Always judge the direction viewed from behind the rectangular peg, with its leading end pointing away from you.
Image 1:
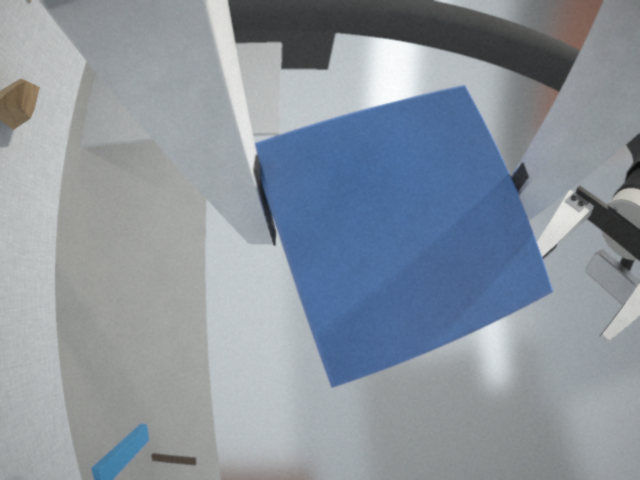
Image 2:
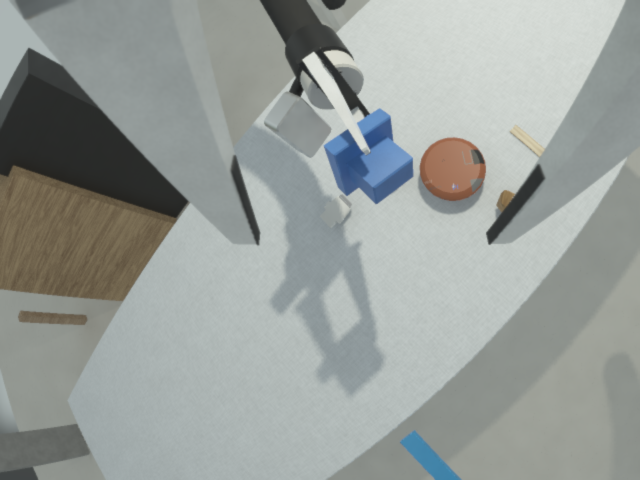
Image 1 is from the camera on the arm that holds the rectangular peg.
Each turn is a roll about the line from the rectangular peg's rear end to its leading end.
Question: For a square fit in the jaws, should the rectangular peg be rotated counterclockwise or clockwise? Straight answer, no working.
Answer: Clockwise
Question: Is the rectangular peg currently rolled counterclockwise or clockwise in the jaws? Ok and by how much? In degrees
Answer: 19° counterclockwise
